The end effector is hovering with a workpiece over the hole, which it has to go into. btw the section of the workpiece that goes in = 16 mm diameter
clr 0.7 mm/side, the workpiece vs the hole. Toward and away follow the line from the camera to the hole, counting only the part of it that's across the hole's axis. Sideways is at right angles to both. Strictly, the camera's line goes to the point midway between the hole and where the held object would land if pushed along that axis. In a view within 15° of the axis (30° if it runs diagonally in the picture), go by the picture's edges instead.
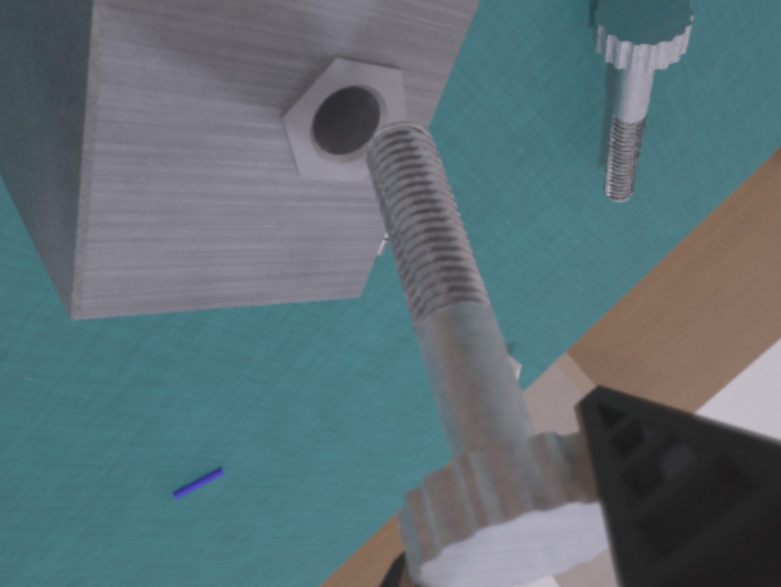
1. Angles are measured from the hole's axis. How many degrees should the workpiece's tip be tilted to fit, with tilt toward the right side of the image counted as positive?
-16°
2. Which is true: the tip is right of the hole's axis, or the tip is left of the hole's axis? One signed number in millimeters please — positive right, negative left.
5.1
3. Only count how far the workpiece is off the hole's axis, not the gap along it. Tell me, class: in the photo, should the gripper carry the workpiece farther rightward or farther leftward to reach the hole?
It should carry it farther leftward.
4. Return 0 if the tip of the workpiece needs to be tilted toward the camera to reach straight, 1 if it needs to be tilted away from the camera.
0
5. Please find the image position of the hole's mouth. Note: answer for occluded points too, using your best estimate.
(350, 125)
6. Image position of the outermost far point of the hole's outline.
(368, 147)
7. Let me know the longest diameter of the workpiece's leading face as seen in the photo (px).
65 px
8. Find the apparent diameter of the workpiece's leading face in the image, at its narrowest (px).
53 px
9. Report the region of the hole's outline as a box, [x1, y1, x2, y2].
[315, 90, 383, 158]
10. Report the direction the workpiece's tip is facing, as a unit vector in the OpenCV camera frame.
[-0.28, -0.85, 0.44]
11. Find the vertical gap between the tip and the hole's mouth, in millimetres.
15.7 mm
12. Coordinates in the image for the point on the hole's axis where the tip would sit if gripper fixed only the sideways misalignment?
(383, 166)
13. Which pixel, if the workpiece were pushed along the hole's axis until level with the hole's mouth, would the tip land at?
(365, 109)
